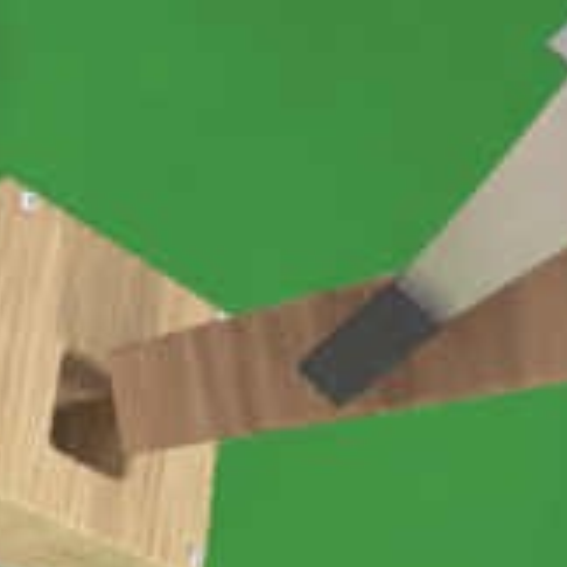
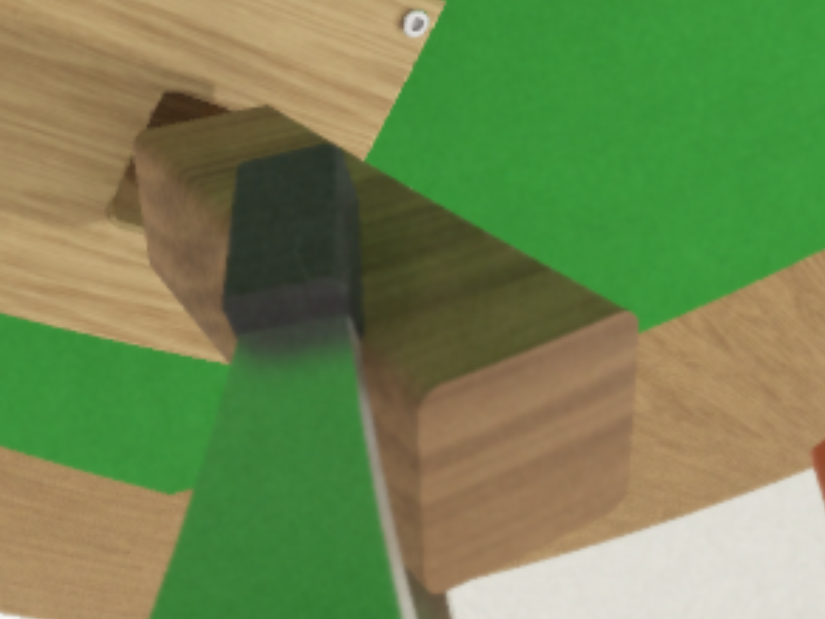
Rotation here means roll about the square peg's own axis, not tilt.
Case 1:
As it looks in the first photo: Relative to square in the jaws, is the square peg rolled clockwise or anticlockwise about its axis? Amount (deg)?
18 degrees clockwise
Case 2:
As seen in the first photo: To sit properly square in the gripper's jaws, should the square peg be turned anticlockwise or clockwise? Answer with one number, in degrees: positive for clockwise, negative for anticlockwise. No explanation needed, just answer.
-18
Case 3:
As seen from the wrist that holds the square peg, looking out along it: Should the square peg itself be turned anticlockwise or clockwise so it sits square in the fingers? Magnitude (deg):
18 degrees anticlockwise
